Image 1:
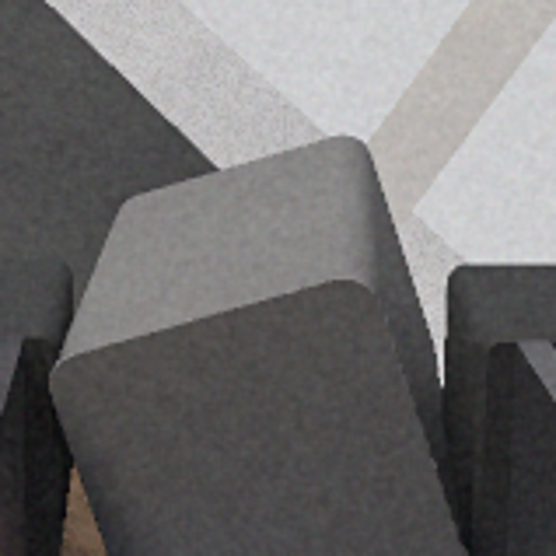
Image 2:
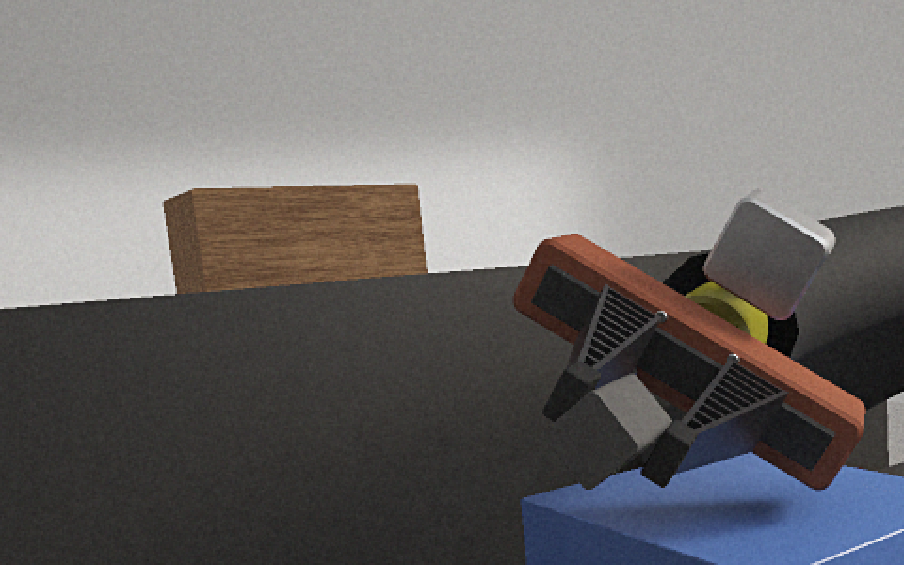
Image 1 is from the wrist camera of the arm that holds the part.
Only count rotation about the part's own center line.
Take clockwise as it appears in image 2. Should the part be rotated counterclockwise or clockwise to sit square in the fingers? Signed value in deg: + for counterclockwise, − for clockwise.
19

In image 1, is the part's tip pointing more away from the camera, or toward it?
Away
